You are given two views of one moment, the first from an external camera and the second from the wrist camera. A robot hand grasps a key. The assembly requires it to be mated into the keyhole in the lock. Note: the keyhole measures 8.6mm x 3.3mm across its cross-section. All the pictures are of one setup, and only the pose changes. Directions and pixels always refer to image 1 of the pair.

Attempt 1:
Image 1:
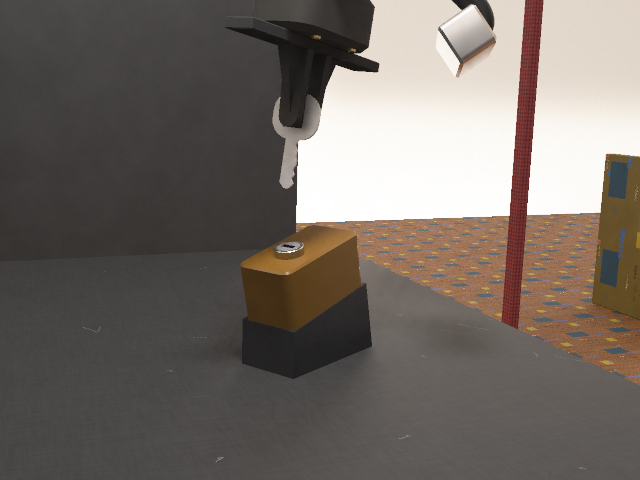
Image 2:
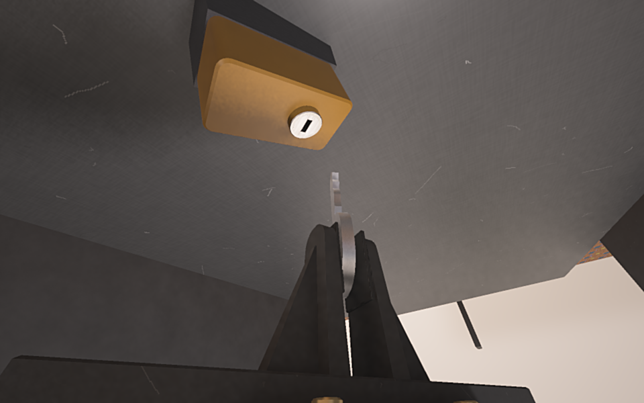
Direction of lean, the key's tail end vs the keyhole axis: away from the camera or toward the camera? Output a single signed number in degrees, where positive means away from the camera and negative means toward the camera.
14

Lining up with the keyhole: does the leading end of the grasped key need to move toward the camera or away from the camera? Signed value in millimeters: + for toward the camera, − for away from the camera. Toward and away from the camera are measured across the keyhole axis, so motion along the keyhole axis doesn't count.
-3.1

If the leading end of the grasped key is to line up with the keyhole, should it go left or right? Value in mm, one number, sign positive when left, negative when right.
2.9

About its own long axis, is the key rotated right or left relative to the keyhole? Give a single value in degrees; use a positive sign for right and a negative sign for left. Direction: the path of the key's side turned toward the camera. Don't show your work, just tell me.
23
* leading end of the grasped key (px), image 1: [286, 188]
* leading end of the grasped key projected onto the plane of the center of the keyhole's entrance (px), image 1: [293, 247]

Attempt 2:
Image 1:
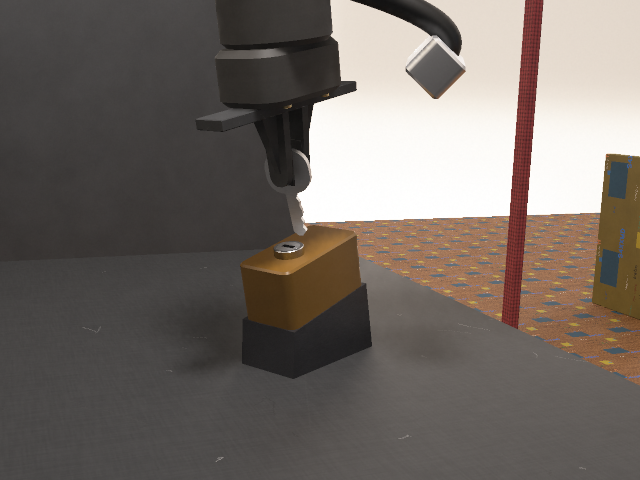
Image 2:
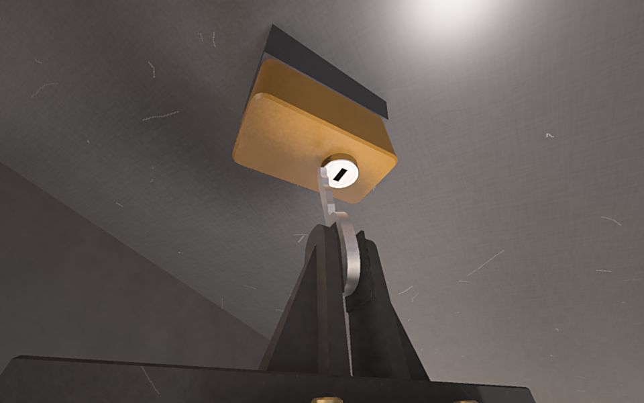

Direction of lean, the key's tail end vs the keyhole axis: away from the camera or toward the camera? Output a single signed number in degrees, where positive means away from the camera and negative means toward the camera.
-5

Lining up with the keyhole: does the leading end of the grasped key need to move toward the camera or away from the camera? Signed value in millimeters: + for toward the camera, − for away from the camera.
7.7

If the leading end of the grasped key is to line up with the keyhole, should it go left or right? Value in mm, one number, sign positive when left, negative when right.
8.9

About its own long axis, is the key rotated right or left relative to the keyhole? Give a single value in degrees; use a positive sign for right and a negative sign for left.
19
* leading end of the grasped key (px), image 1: [301, 234]
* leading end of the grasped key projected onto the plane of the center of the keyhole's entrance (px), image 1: [302, 240]

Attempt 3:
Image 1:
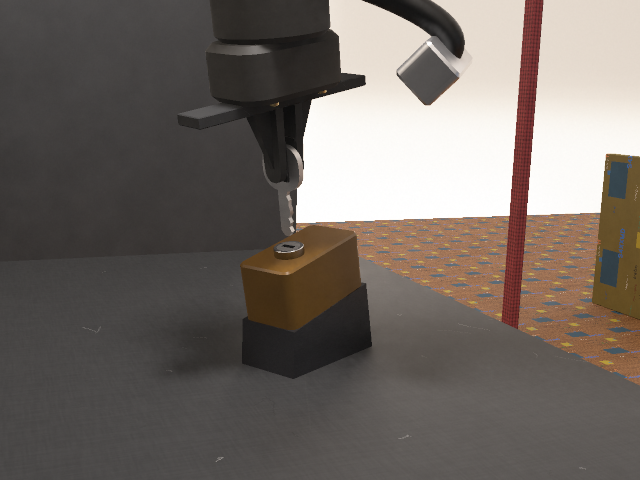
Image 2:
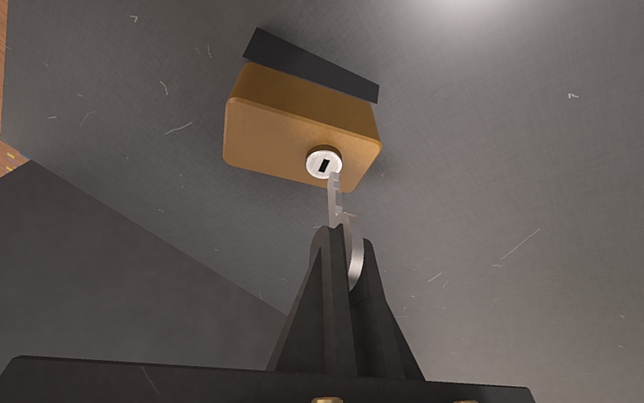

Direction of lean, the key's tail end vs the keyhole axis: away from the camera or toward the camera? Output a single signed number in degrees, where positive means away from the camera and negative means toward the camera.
-2

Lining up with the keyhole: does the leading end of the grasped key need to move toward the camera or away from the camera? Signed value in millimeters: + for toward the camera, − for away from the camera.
-4.7

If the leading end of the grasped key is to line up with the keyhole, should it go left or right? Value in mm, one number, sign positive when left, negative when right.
1.0

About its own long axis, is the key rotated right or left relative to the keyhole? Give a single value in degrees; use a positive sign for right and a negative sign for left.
-1
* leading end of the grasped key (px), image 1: [288, 235]
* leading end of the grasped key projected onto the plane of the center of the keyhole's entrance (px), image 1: [290, 248]

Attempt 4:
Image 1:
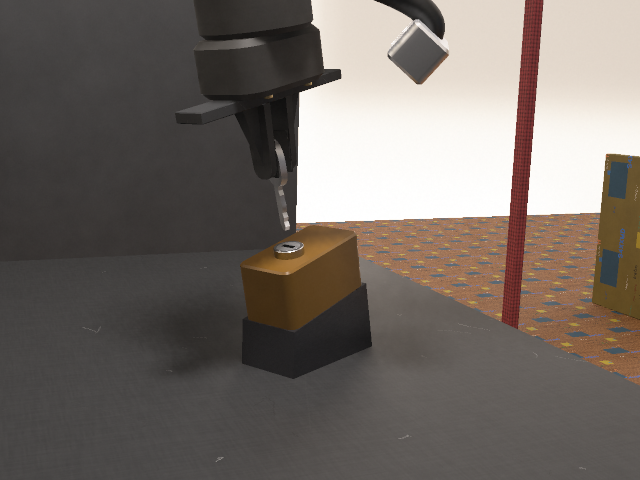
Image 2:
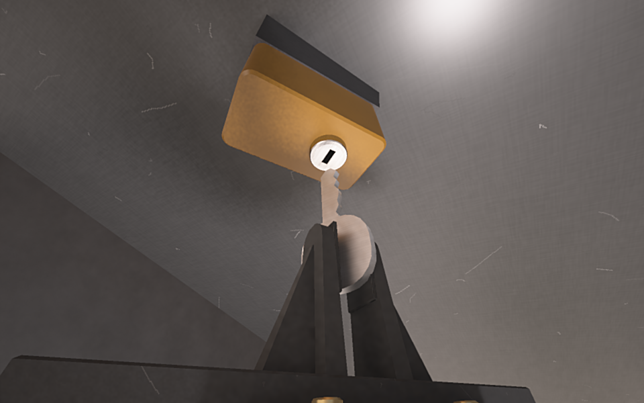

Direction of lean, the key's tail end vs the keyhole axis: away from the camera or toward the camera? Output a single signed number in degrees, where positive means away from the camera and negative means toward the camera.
0

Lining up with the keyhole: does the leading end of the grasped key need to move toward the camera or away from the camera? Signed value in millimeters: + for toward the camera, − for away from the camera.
0.0

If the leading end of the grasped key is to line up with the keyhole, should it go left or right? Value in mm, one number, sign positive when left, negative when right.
0.0

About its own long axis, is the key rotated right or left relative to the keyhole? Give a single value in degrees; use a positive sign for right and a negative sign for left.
-28
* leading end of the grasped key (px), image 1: [286, 229]
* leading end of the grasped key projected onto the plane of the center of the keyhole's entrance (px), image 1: [288, 246]

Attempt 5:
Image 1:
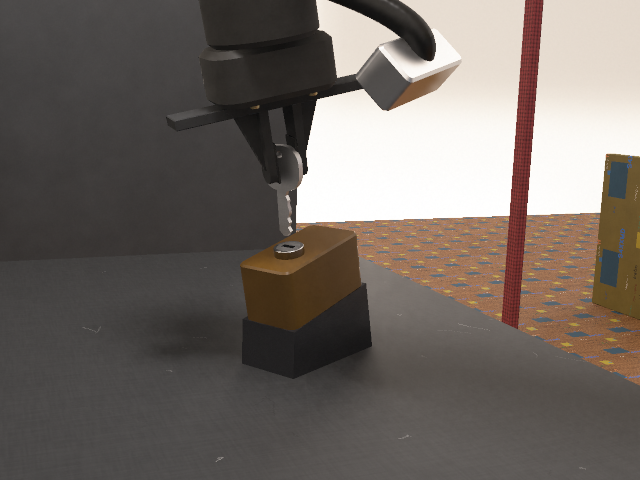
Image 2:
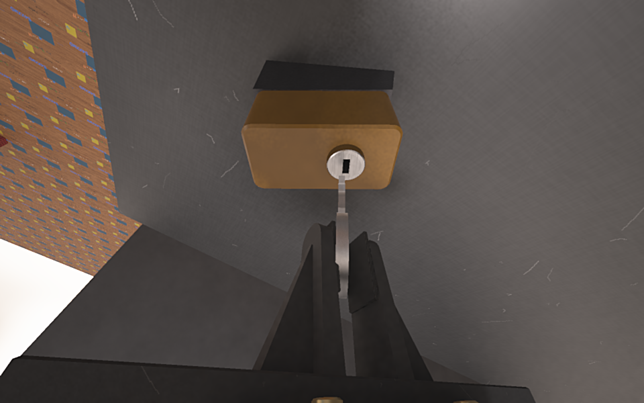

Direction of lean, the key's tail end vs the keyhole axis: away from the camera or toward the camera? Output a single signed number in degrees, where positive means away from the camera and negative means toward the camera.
1

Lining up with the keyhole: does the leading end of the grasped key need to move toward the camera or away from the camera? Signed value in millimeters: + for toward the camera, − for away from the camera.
3.1

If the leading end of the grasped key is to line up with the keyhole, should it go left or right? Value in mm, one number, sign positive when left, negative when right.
-0.1

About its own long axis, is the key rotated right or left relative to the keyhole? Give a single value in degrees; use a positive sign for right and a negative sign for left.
2
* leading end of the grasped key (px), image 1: [286, 235]
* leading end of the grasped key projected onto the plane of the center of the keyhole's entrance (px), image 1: [288, 244]

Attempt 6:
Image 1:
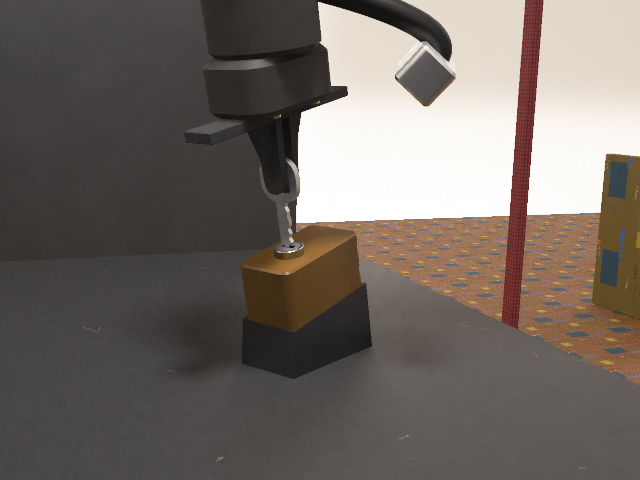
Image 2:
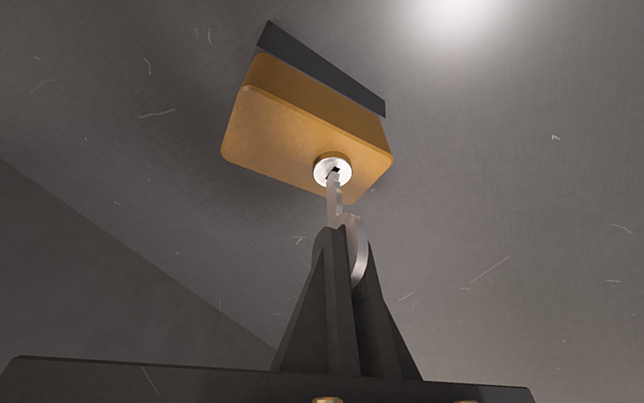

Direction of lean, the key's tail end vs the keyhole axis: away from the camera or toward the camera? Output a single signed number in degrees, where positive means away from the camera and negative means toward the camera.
0

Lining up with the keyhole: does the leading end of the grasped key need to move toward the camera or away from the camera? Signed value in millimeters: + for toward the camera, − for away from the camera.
0.0

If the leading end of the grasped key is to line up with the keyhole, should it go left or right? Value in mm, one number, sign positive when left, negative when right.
0.0

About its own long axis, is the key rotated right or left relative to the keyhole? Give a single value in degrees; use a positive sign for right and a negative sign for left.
0
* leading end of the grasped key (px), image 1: [288, 246]
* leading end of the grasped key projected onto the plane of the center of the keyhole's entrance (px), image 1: [288, 246]
